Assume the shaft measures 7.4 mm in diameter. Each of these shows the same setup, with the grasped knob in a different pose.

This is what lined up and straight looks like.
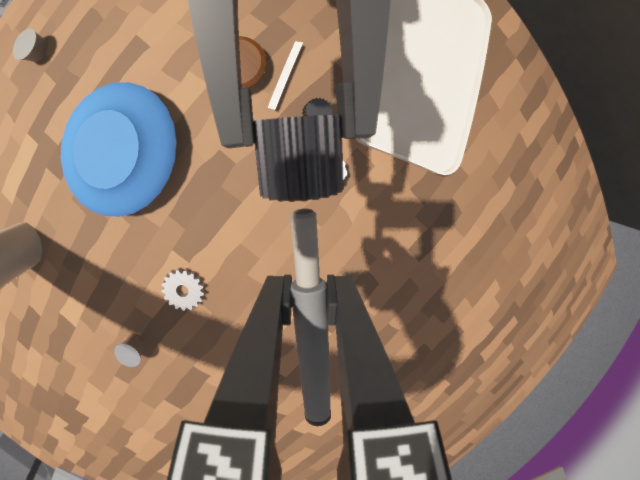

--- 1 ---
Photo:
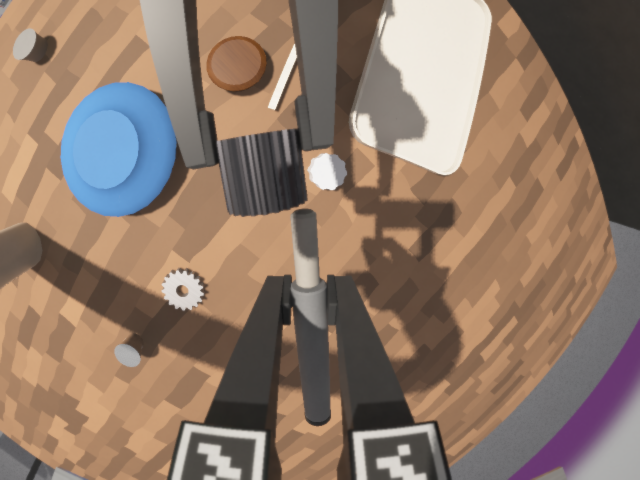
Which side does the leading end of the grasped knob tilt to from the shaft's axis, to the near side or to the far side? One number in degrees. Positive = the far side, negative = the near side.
-2

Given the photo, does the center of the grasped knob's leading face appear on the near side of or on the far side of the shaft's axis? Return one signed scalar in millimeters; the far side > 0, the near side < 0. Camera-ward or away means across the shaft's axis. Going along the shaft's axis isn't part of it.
2.2

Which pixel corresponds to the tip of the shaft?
[303, 211]

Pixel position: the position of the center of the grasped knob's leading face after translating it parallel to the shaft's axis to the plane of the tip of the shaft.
[268, 212]

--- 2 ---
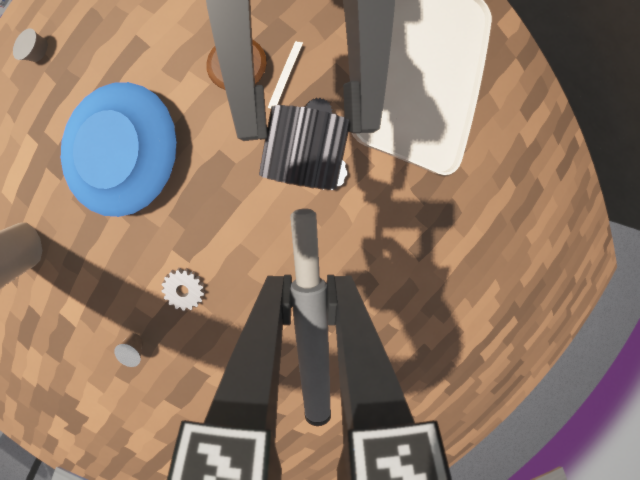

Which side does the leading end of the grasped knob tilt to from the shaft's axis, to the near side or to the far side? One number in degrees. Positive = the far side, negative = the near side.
-5

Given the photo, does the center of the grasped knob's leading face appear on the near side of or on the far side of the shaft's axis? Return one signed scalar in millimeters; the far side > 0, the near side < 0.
5.9

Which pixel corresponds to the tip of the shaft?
[303, 211]

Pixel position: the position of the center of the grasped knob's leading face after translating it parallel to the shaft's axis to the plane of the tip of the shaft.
[299, 205]

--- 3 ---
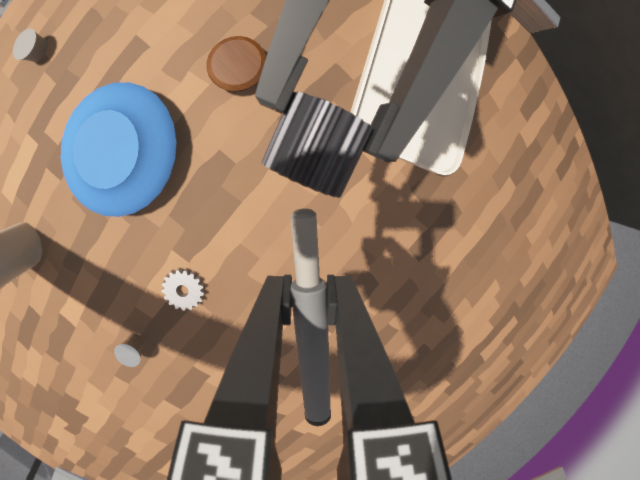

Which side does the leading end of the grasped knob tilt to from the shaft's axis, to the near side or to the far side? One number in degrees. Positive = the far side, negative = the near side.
-3

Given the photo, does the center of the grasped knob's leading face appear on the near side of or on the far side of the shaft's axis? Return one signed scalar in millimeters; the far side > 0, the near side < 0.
-1.6

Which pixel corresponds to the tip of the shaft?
[303, 211]

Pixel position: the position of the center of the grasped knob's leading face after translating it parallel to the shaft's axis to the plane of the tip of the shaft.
[303, 213]

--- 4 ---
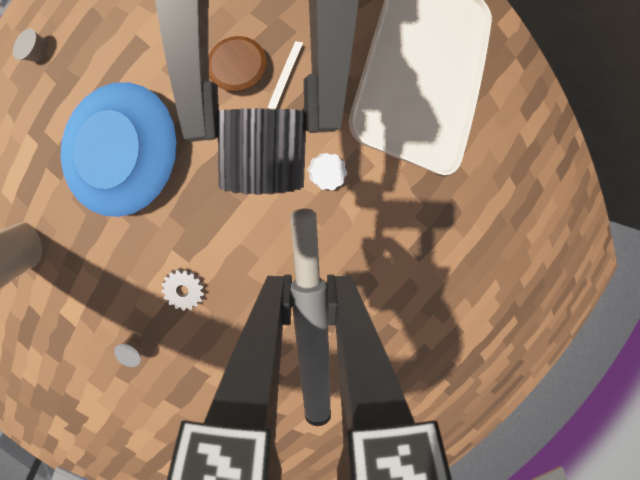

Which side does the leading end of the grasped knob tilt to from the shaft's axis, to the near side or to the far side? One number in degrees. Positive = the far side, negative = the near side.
-1

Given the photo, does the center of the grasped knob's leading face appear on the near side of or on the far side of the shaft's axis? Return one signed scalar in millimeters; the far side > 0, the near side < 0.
-0.5

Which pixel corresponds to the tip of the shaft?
[303, 211]

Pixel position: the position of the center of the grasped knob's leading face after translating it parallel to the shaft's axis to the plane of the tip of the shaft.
[264, 215]

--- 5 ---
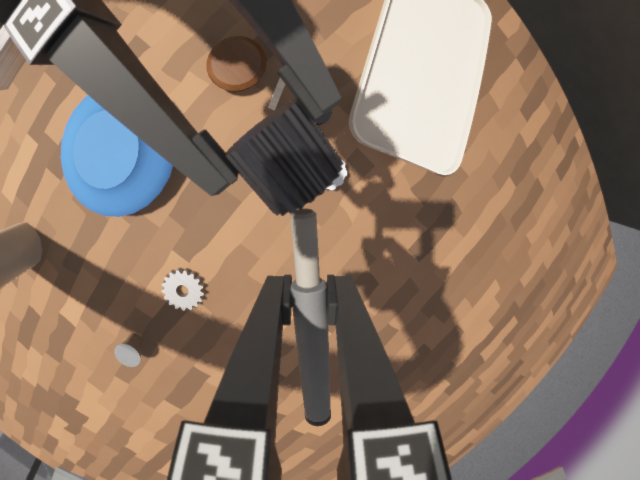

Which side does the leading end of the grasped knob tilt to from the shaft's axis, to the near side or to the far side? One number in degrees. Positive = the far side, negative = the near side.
10

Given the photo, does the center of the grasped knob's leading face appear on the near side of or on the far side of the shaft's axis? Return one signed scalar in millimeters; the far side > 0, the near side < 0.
-2.2

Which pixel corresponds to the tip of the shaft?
[303, 211]

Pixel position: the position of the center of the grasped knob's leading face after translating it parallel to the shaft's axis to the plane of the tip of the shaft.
[308, 213]

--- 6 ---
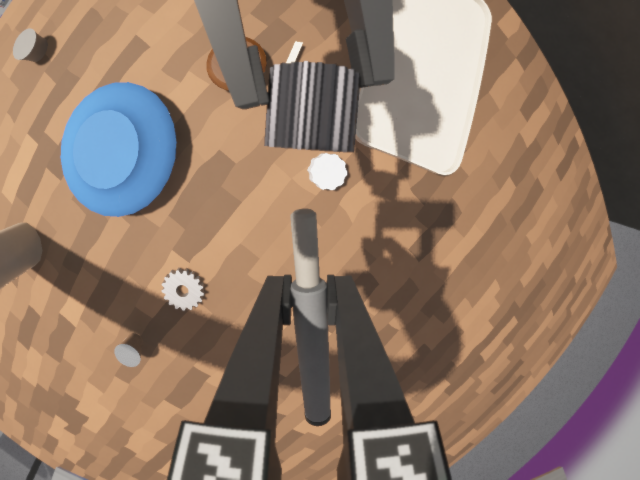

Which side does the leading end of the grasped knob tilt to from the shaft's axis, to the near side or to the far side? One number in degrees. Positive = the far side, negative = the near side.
-3

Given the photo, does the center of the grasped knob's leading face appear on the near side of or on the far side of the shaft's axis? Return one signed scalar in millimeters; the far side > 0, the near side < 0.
-2.6

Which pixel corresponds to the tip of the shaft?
[303, 211]

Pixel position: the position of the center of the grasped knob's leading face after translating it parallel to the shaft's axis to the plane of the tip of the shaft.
[313, 213]

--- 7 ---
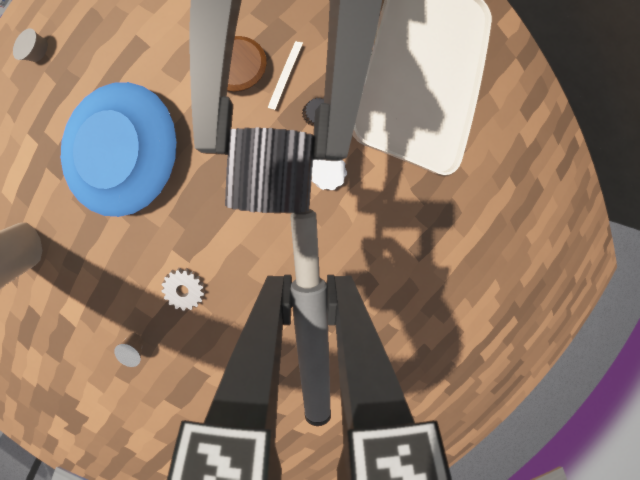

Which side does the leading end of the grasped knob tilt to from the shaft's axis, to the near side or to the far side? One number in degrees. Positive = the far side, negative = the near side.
-9

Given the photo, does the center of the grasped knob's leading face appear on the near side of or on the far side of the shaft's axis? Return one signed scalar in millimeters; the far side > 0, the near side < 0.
-1.3

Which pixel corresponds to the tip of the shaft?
[303, 211]

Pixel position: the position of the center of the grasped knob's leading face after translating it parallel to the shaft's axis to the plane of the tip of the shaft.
[268, 216]
